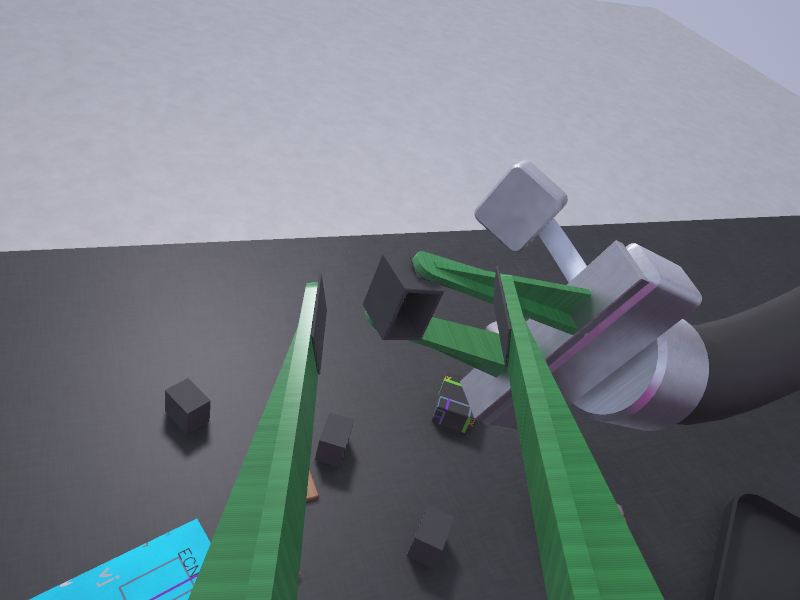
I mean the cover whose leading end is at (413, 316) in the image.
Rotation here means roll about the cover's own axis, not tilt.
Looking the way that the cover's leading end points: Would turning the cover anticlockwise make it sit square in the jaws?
yes
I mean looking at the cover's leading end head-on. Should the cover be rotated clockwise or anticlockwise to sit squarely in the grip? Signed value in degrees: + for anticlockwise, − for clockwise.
-13
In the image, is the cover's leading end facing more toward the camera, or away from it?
toward
